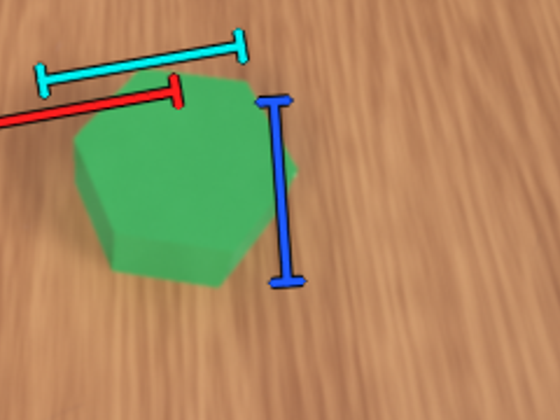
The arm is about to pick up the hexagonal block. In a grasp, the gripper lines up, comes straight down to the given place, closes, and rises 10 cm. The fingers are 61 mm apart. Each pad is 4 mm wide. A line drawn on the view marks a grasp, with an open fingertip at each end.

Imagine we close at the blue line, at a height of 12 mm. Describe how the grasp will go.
It slips out as the fingers close.
